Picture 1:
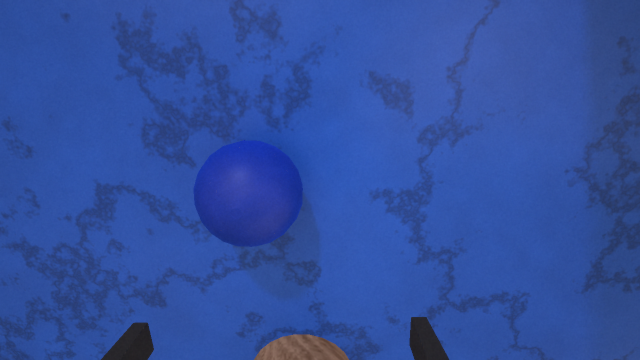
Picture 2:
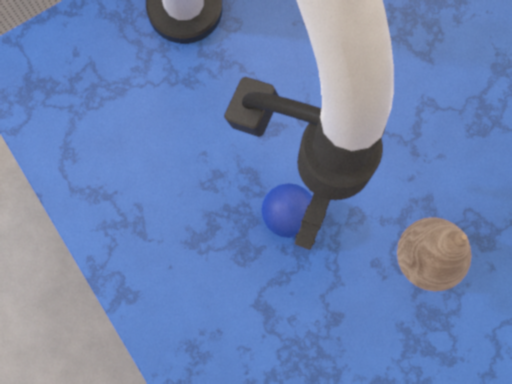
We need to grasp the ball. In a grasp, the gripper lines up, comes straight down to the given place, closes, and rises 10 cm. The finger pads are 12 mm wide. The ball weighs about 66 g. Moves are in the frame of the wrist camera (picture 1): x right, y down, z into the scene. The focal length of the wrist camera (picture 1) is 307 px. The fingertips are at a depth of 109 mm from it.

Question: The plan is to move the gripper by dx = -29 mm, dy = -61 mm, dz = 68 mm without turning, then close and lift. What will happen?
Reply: It's held firmly, and lifts cleanly.

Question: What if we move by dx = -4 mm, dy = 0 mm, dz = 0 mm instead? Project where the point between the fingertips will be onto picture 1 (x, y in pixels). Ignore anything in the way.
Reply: [269, 334]

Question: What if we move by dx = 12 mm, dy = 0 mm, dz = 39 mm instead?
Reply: [315, 293]

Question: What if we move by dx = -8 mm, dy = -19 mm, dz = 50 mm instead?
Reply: [276, 248]

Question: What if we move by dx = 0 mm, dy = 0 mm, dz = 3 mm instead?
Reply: [280, 331]
